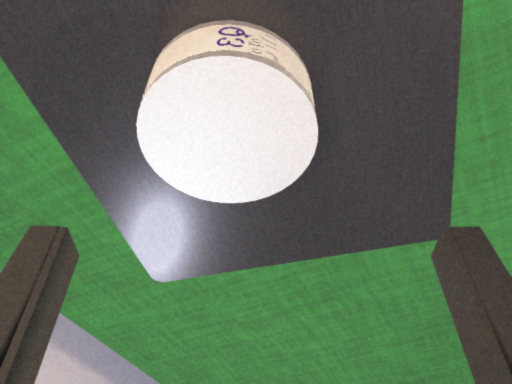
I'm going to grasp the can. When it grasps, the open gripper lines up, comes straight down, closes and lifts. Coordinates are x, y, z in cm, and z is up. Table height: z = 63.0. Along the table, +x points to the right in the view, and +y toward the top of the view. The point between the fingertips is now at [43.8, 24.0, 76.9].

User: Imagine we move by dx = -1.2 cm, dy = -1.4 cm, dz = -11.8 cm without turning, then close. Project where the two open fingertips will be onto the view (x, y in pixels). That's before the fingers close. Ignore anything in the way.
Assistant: [132, 56] and [324, 56]

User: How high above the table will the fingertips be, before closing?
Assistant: 2.1 cm

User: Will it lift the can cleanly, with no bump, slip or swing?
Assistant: No.
